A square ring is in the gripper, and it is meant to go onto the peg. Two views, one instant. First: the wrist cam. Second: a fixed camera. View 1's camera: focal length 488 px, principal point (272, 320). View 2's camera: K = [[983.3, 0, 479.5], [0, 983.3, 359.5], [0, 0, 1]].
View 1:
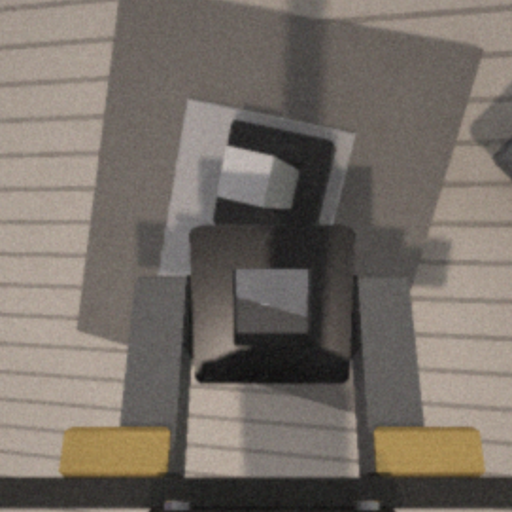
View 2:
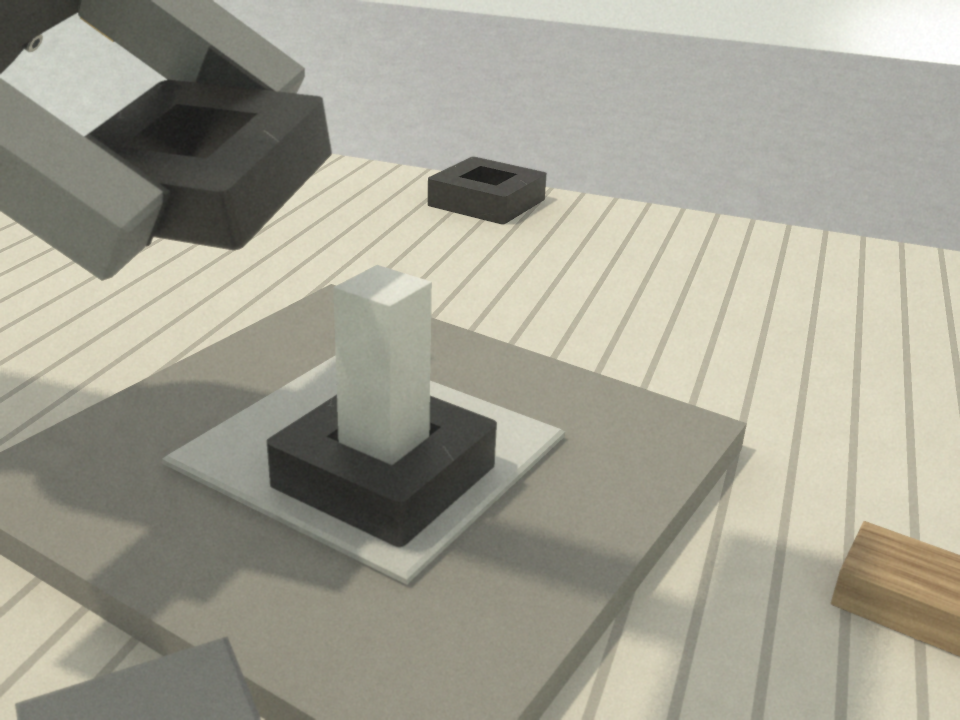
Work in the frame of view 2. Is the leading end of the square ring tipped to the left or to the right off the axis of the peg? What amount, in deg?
7 degrees right

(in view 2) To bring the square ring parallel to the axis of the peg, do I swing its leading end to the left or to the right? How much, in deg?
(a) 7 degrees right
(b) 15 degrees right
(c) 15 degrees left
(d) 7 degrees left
d

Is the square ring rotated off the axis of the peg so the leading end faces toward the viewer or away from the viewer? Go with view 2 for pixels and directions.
Away

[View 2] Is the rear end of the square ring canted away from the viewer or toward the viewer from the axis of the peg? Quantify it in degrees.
10 degrees toward

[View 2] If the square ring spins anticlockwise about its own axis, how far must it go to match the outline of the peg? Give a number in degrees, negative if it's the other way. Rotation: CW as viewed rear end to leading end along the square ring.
-13

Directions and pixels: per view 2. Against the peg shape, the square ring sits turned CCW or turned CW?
CCW
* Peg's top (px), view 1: (244, 176)
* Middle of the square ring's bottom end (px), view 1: (272, 298)
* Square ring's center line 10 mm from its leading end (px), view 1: (272, 306)
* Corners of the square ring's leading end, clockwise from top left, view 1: (196, 224), (347, 224), (342, 367), (201, 367)
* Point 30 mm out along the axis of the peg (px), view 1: (211, 167)
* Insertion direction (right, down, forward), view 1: [0.21, -0.21, 0.96]
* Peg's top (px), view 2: (383, 284)
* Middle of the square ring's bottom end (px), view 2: (205, 186)
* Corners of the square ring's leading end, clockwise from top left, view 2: (65, 223), (177, 132), (335, 152), (240, 252)
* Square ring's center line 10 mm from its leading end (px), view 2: (193, 140)
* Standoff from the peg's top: 2.02 cm
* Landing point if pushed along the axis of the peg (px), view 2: (215, 280)
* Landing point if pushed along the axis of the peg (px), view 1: (285, 287)

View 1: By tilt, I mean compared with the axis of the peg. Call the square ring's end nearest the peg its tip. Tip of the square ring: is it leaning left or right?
Left.

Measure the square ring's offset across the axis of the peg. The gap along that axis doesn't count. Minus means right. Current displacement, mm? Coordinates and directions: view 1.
-12.4 mm

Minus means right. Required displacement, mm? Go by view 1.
12.4 mm
